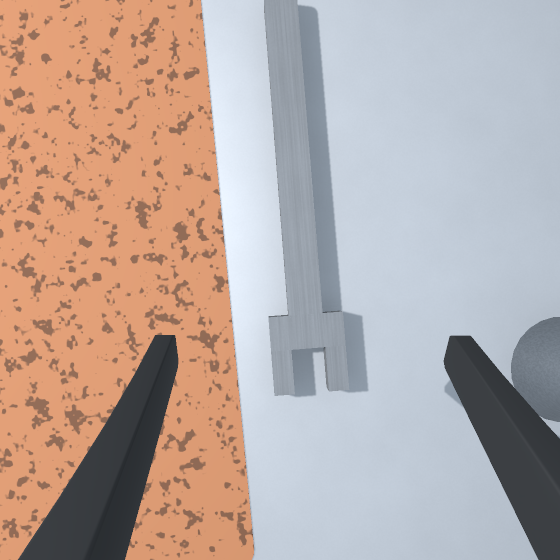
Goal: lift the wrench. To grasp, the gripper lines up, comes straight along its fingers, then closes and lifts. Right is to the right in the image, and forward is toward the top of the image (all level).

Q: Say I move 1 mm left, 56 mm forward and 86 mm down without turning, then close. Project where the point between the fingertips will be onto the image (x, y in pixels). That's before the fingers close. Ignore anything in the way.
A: (292, 198)

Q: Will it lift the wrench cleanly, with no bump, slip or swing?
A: Yes.
